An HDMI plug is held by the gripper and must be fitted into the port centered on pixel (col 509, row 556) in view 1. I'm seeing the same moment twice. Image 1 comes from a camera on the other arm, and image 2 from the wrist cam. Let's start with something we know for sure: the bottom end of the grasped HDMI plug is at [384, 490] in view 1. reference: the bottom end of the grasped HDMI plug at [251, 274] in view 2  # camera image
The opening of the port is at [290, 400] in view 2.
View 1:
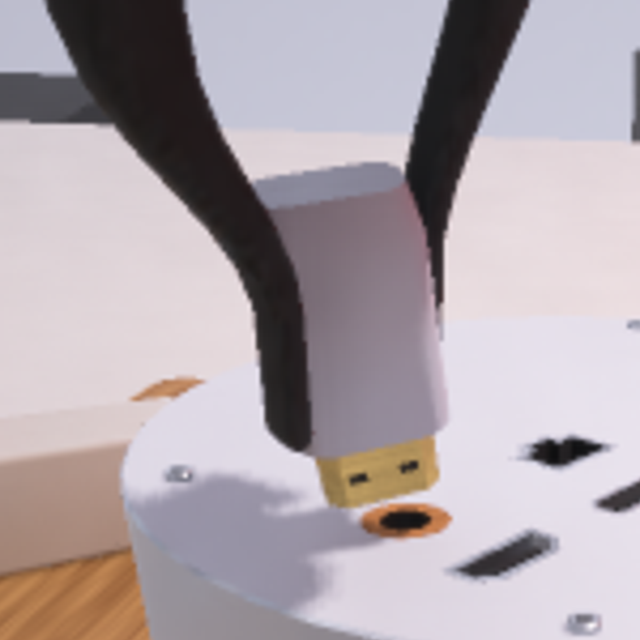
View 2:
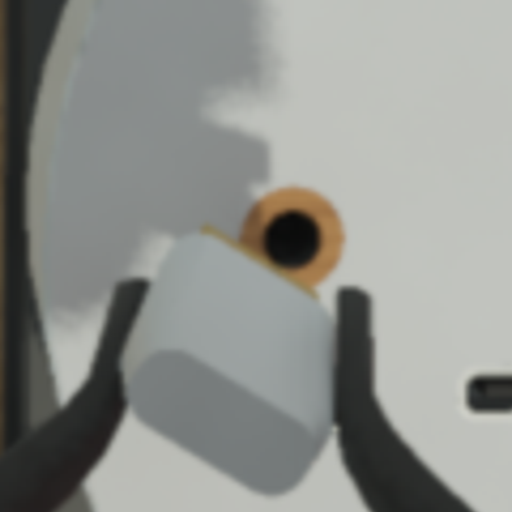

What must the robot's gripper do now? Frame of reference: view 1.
Tilt the HDMI plug's back end 4° right and 15° away from the camera, pivoting on its tip. Turn it 31° counterclockwise, as seen from its back end. Shift the HDMI plug 14.8 mm right and 6.4 mm toward the camera. Then slide it straight in.
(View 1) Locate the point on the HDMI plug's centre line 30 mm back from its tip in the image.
[341, 265]
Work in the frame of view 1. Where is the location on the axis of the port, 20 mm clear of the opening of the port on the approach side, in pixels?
[504, 401]
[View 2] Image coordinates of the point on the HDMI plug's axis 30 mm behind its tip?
[229, 381]
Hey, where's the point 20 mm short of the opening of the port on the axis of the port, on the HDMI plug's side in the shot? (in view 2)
[333, 452]
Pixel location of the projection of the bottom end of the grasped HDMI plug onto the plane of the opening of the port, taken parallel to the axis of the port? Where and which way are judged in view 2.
[240, 264]
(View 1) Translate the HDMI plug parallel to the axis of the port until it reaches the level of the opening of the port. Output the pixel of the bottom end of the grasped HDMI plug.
[388, 539]
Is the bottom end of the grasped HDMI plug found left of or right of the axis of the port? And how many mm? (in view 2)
left, 5.5 mm
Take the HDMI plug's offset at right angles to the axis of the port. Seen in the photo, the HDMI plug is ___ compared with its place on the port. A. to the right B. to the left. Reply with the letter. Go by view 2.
B
